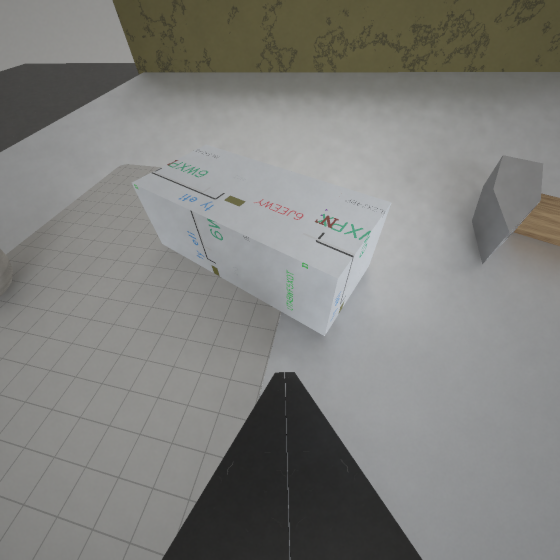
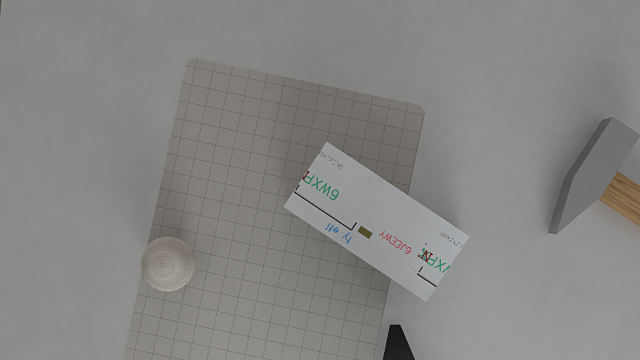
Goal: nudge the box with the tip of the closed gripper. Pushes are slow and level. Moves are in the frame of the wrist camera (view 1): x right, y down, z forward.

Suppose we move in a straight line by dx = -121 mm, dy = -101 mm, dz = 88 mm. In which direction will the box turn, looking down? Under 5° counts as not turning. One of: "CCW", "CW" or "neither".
neither

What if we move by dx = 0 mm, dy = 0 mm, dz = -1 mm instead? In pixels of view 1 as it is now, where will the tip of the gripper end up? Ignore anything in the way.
(284, 376)

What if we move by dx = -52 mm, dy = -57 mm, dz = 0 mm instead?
(188, 269)

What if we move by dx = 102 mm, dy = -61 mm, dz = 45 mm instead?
(427, 267)
